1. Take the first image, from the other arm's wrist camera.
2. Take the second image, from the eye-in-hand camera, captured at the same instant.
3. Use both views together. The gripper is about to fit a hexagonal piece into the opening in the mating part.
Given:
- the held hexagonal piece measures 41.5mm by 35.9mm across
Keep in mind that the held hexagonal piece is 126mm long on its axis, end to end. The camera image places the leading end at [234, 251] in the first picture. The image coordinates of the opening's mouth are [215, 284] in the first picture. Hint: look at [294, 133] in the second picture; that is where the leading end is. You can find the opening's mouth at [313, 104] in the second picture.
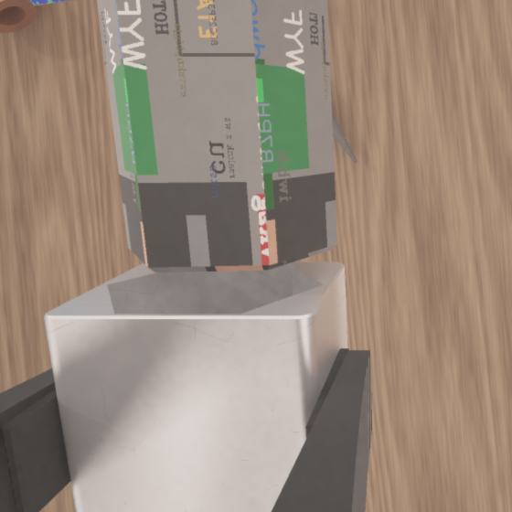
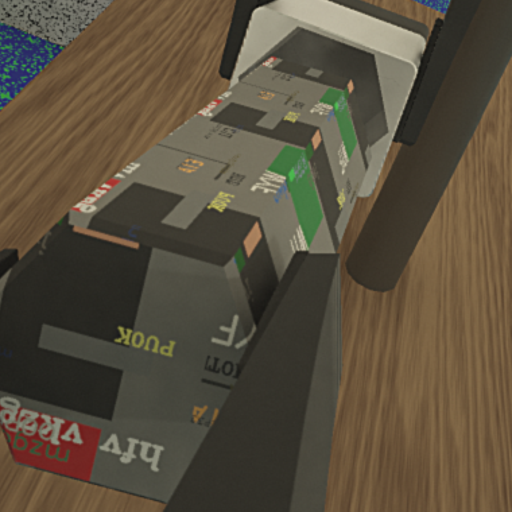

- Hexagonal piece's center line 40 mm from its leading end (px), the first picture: [216, 42]
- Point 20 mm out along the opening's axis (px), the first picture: [205, 180]
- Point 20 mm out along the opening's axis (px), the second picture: [300, 121]
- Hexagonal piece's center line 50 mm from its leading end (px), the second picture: [251, 190]
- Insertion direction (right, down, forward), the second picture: [0.02, -0.20, 0.98]
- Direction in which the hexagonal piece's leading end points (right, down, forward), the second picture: [0.02, -0.21, 0.98]
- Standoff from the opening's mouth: 5 mm
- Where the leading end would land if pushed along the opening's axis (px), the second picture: [298, 129]
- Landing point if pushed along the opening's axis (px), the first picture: [236, 274]

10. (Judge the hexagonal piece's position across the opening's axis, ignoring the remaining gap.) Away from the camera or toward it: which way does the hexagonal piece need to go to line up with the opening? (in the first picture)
toward

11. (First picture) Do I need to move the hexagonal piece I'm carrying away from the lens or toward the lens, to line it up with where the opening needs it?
I need to move it toward the lens.

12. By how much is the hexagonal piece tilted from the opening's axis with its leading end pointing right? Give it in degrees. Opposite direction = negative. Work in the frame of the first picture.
0

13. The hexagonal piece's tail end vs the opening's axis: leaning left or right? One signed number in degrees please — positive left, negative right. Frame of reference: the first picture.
0

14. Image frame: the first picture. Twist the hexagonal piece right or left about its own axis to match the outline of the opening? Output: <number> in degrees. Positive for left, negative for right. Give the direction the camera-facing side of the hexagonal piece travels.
4
